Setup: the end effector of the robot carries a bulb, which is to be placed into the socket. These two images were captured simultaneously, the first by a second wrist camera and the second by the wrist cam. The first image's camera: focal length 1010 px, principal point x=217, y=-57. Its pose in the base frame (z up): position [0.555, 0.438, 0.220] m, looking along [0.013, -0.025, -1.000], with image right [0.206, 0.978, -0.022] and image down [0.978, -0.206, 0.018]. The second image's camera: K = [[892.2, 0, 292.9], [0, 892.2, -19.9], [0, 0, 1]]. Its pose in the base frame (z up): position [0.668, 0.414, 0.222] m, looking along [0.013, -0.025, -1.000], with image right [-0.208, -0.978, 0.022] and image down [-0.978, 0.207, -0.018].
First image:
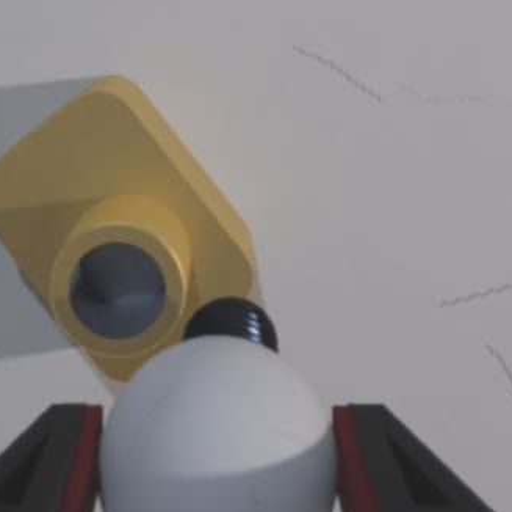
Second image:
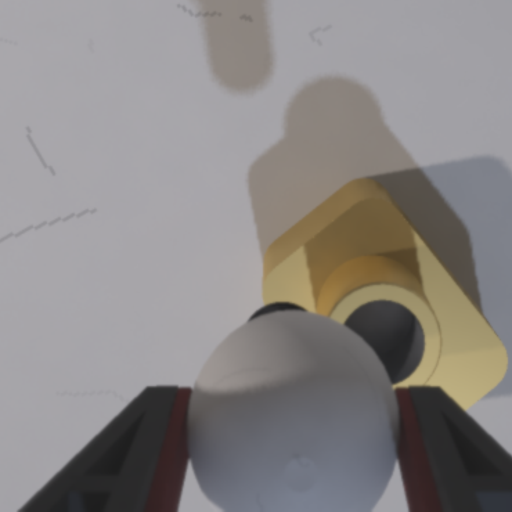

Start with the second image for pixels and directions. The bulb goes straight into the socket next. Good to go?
No. Swing the bulb's tail end 3° left and 2° farther from the camera, pivoting on its leading end. Shift the bulb 16.6 mm right and 6.7 mm farther from the camera. Then push it straight in.
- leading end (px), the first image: x=231, y=341
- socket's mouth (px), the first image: x=117, y=290
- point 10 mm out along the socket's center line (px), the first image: x=108, y=316
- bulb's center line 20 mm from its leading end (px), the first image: x=223, y=415
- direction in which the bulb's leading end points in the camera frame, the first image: [0.06, -0.07, 1.00]
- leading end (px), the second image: x=281, y=342
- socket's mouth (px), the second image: x=382, y=343
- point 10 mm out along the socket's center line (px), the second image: x=389, y=367
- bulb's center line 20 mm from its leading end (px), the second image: x=288, y=391
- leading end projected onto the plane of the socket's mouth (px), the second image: x=281, y=322
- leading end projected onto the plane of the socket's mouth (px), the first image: x=231, y=316
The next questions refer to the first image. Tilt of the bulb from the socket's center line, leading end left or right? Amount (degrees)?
2° right
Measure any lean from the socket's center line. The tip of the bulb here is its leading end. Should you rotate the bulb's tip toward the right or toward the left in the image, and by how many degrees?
Toward the left, 2°
